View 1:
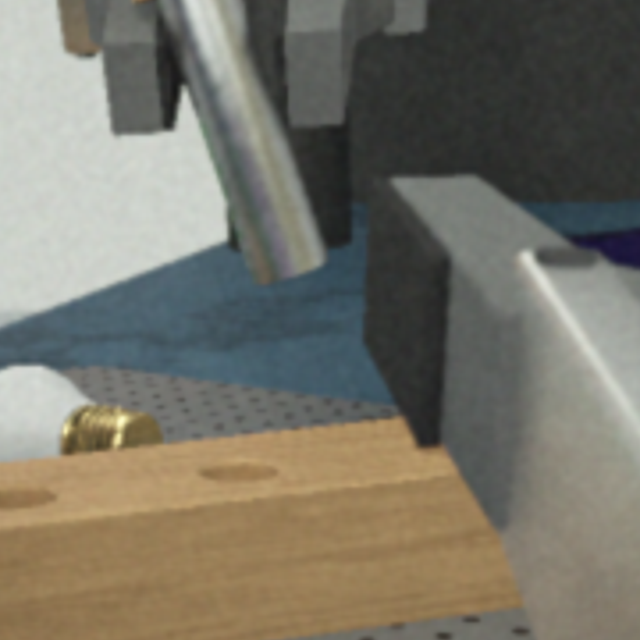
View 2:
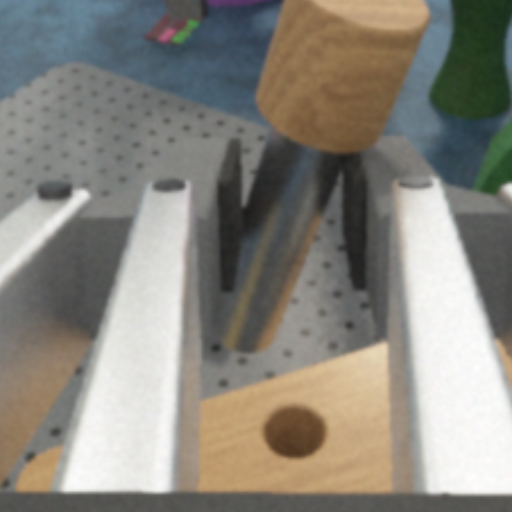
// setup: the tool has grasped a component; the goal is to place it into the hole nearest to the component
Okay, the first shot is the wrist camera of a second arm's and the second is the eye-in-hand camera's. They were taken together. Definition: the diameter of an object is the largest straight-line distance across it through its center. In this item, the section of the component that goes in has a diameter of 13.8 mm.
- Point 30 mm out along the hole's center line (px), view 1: [233, 306]
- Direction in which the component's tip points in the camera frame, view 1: [0.34, 0.93, 0.13]
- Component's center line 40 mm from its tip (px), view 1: [216, 52]
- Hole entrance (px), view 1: [240, 470]

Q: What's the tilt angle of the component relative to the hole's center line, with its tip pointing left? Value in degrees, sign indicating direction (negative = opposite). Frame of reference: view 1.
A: -16
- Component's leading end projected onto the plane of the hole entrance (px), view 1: [298, 468]
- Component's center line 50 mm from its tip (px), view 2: [314, 125]
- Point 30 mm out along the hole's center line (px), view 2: [293, 341]
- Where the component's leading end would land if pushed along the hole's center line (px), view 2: [248, 434]
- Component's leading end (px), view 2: [241, 326]
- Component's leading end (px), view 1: [291, 271]
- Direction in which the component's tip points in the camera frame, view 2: [-0.25, 0.73, 0.63]
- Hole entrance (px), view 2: [294, 431]
